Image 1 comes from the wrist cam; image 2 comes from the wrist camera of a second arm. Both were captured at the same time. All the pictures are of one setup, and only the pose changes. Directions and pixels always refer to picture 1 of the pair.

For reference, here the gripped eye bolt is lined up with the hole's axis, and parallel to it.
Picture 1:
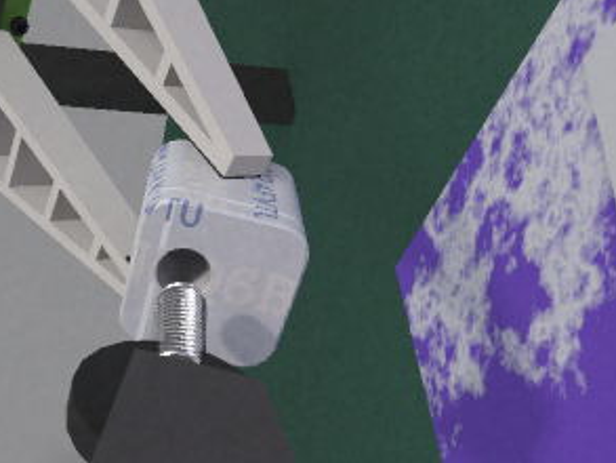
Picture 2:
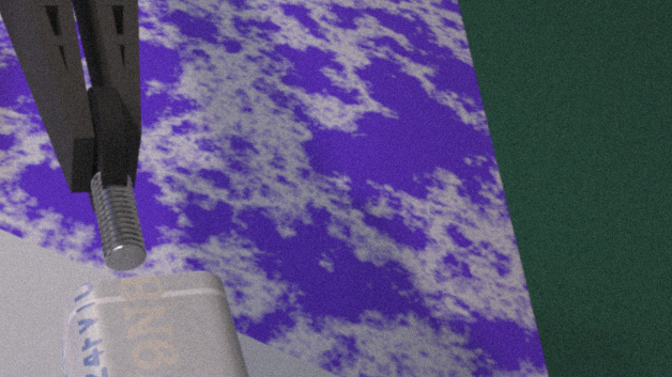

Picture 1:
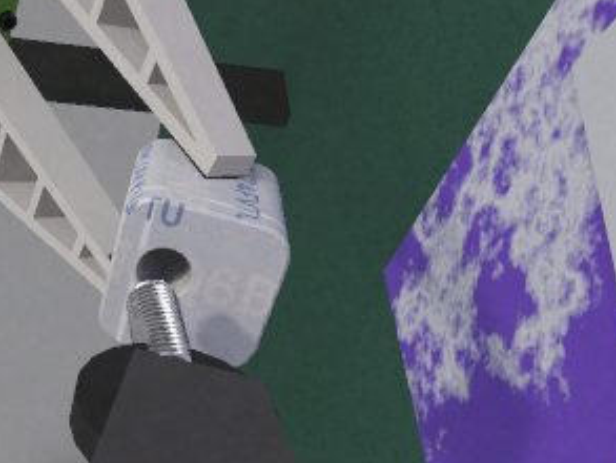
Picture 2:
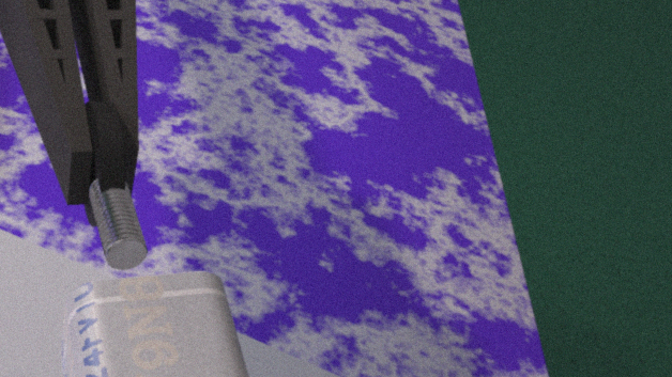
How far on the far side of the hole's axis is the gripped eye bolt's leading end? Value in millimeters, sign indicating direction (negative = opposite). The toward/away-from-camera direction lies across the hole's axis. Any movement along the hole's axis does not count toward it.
0

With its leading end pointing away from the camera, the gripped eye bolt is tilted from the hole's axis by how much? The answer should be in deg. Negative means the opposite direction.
-1

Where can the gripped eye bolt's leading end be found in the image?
[151, 301]

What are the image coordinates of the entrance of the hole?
[164, 274]

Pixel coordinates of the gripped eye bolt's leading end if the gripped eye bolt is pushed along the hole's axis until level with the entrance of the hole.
[156, 272]

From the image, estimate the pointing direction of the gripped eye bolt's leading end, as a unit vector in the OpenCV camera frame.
[-0.15, -0.61, 0.78]

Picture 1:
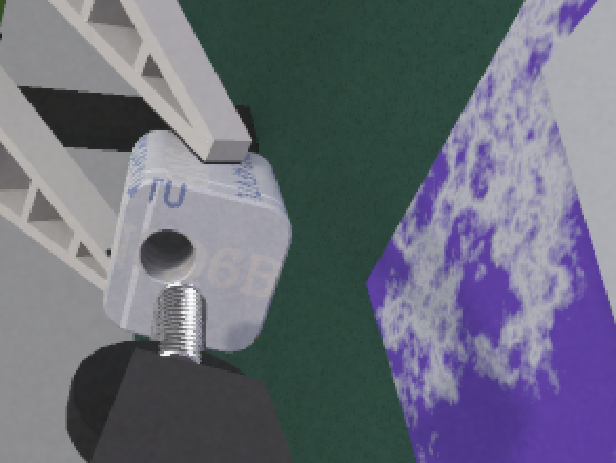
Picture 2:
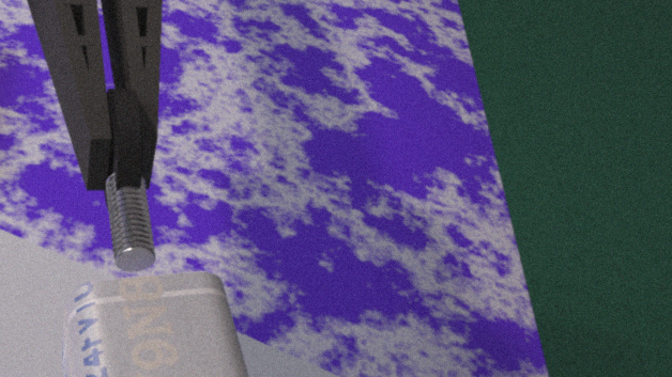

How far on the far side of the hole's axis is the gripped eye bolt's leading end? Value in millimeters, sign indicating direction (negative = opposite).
3

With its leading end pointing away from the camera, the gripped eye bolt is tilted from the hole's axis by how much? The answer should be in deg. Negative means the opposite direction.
-3

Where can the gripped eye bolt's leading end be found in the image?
[181, 304]

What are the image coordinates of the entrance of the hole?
[167, 257]

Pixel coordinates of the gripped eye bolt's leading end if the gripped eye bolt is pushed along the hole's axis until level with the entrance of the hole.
[180, 273]

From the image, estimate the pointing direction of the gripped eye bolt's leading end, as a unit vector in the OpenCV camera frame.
[0.03, -0.58, 0.81]

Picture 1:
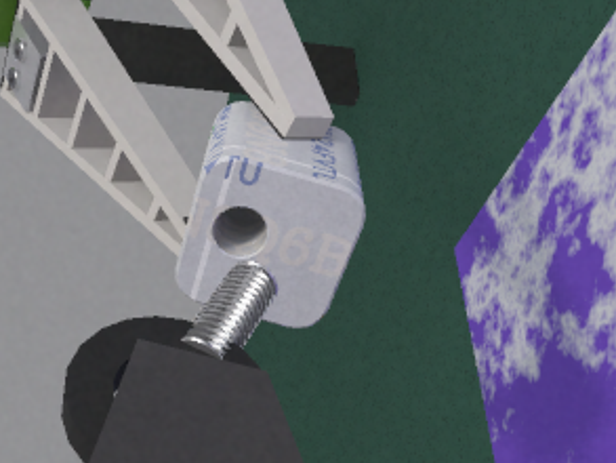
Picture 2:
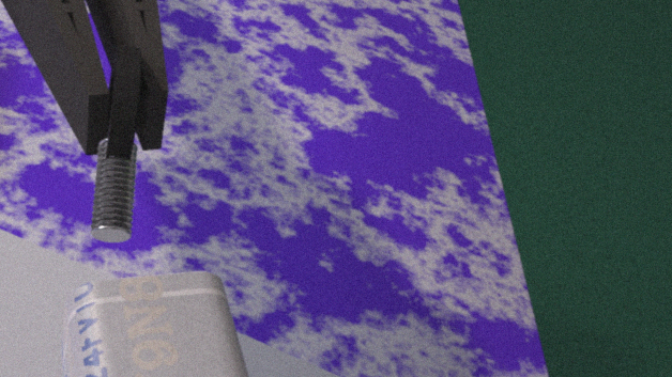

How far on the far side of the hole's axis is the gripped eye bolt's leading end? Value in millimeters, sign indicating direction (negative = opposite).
-1

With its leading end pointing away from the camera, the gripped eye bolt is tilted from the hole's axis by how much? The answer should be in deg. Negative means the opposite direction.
-8

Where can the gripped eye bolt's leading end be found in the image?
[254, 282]

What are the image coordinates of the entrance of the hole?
[240, 232]

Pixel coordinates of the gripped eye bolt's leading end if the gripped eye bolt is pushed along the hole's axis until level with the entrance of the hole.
[258, 230]

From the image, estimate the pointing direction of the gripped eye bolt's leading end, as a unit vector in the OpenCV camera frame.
[0.43, -0.63, 0.65]

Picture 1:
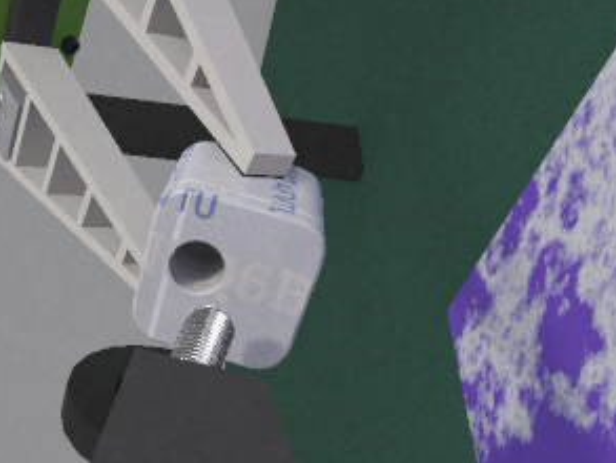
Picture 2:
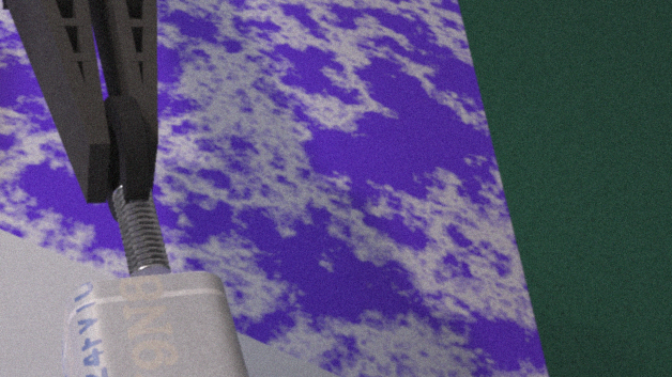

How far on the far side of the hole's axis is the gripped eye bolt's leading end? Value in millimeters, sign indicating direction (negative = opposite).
5

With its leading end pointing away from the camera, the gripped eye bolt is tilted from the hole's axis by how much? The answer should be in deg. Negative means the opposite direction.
3

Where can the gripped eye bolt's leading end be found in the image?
[210, 327]

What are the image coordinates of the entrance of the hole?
[196, 268]

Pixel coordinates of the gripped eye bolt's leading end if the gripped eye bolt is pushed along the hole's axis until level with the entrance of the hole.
[216, 303]

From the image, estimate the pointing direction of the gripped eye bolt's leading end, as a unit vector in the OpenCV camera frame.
[0.21, -0.46, 0.86]
